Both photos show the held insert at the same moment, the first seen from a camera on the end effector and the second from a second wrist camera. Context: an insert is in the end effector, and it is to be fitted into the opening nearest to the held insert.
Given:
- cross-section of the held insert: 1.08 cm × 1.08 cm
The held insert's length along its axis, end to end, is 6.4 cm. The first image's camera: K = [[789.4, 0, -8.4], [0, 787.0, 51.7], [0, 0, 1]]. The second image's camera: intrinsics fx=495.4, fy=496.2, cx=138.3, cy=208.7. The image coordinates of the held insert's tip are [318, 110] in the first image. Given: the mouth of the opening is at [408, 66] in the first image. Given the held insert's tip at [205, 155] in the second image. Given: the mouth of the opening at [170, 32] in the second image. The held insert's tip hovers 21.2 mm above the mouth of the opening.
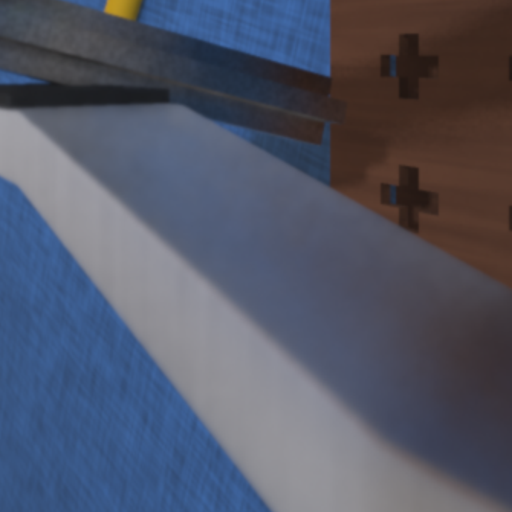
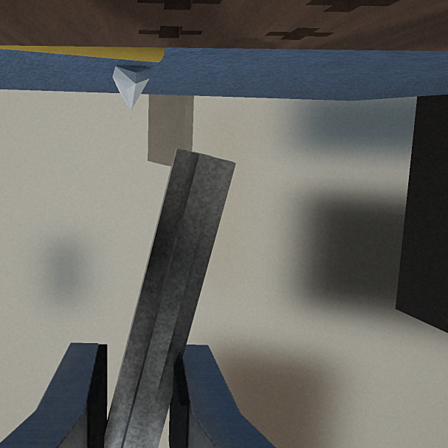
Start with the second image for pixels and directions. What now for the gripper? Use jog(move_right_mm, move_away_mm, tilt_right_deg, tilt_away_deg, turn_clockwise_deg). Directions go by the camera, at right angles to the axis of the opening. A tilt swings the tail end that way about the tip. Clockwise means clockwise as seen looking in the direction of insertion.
jog(-6.9, 0.1, 13, 1, 0)
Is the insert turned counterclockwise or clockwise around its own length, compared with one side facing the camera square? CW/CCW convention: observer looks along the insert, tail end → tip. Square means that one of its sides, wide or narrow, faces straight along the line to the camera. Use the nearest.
clockwise
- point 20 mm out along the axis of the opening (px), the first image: [320, 67]
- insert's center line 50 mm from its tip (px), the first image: [42, 38]
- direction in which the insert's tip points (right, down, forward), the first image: [0.89, 0.22, 0.39]
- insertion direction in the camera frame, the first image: [0.91, 0.00, 0.41]
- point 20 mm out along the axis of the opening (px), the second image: [167, 147]
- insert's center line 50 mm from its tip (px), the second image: [140, 403]
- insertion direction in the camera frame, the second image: [0.01, -0.99, -0.16]
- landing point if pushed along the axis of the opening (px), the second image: [209, 32]
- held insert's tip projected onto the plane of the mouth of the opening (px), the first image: [412, 107]
